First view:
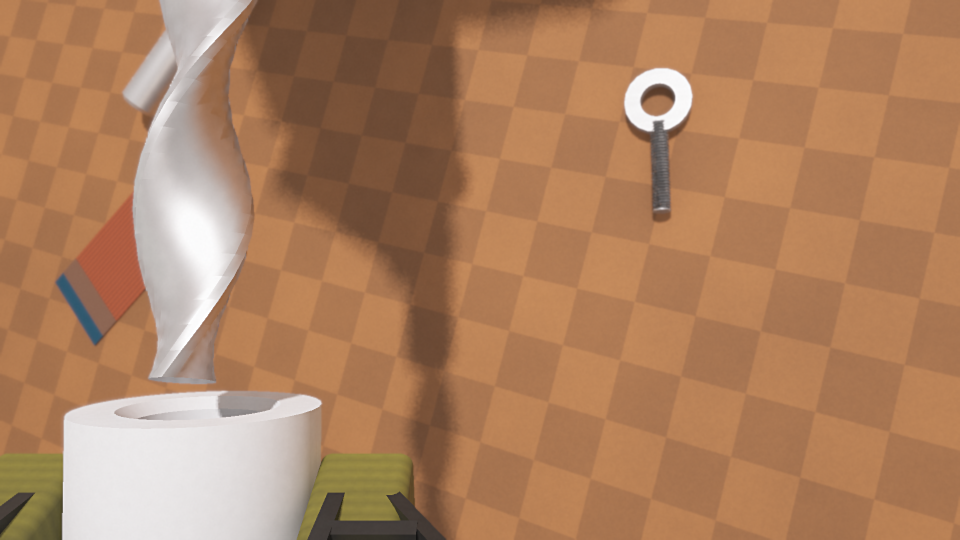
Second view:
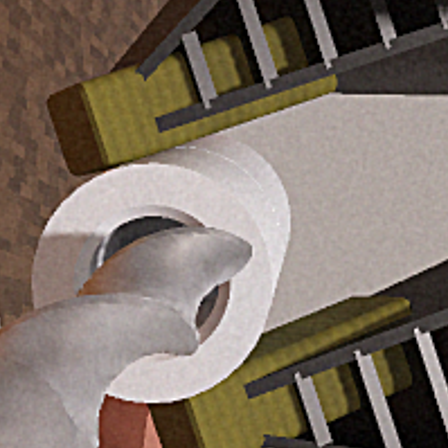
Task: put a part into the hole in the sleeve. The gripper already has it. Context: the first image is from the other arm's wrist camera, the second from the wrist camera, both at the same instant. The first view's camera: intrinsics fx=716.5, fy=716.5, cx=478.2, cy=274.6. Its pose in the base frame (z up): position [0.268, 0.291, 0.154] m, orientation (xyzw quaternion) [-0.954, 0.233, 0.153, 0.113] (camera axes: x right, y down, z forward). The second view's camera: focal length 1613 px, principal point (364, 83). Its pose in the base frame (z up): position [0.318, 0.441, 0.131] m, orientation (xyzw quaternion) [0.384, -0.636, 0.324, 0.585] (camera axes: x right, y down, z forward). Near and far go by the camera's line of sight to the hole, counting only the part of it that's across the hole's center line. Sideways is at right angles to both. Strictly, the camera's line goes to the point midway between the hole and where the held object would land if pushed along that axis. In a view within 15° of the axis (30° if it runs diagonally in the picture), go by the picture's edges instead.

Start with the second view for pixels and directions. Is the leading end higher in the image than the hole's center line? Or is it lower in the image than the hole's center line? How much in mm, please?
higher, 2.3 mm

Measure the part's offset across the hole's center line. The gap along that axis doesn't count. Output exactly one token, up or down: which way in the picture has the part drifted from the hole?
up

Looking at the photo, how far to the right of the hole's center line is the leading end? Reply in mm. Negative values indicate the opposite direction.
5.2

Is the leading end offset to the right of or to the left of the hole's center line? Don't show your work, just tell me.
right

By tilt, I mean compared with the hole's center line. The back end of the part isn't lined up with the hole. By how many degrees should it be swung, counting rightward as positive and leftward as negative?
+9°

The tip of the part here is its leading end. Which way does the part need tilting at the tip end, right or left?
Left

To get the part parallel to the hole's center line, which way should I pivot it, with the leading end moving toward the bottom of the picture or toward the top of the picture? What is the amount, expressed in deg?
down, 4 degrees

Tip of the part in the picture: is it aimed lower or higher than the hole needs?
higher

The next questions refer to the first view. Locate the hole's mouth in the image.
(200, 406)

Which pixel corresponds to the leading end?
(183, 380)

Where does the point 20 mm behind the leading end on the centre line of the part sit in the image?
(197, 180)

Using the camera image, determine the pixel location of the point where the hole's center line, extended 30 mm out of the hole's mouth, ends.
(203, 117)

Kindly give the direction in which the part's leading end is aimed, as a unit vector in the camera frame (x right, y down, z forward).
[0.02, 0.98, -0.20]

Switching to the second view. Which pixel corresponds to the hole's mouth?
(152, 283)

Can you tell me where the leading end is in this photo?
(200, 265)

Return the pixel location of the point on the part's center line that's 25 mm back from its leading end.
(126, 326)

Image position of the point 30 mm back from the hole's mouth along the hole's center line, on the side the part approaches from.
(108, 337)

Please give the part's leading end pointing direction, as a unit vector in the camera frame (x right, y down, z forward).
[0.15, -0.09, 0.98]

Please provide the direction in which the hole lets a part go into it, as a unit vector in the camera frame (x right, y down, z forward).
[-0.01, -0.03, 1.00]

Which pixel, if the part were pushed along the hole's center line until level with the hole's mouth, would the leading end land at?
(203, 260)

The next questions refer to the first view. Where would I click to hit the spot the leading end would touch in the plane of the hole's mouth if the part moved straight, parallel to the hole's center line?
(183, 416)

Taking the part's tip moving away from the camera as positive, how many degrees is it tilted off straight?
-10°

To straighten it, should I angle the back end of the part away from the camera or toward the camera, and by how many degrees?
Toward the camera, 10 degrees
